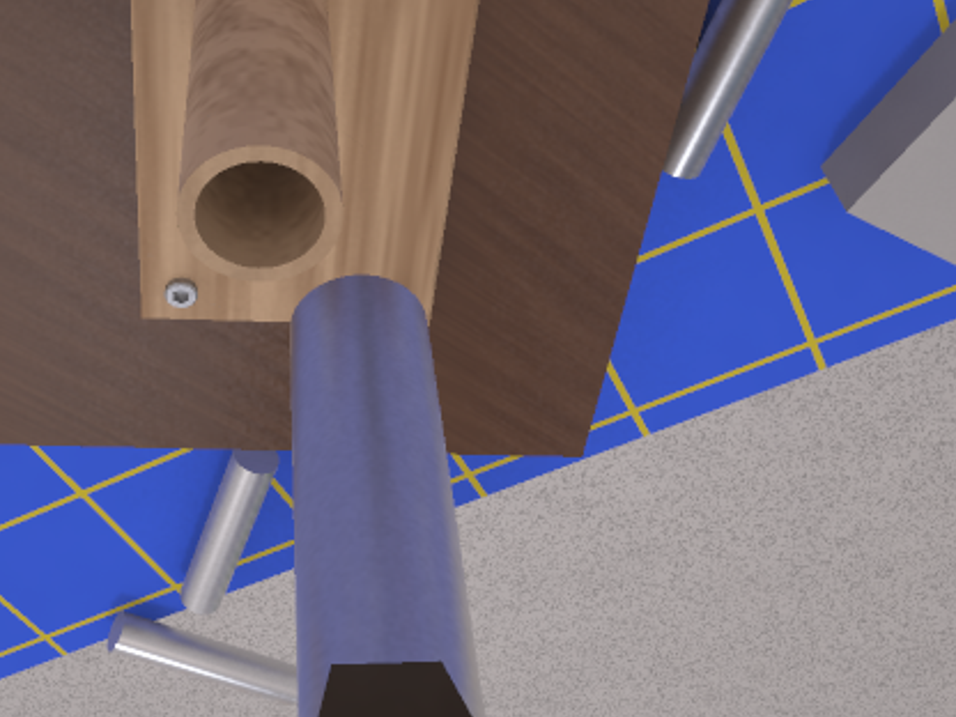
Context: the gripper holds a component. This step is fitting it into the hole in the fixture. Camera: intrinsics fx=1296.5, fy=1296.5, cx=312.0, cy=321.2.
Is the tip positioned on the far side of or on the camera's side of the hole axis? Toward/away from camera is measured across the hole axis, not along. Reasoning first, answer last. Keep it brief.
Tip at [358, 329], hole at [260, 216]
Gap along the axis ≈ 17.8 mm
Pushed straight in, it lands at [346, 187]
Its miss has a component of 26.1 px towards the camera
Scale that way ≈ 9.94 px/mm
Offset = 26.1 / 9.94 = 2.6 mm
Answer: camera's side
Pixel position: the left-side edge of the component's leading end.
[289, 331]
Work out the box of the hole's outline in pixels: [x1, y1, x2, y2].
[194, 161, 325, 267]
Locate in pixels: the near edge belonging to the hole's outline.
[256, 161]
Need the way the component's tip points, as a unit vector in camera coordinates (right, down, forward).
[-0.03, -0.64, 0.77]
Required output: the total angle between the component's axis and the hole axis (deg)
0
